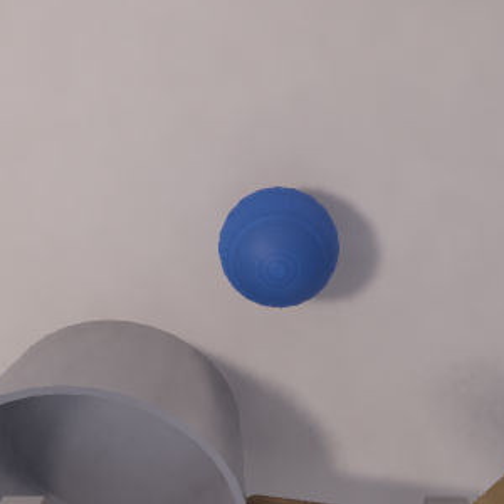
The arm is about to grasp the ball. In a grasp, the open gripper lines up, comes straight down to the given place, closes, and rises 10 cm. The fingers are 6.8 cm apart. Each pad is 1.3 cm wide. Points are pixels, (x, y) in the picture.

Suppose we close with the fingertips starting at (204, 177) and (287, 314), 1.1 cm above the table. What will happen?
It's held firmly, and lifts cleanly.
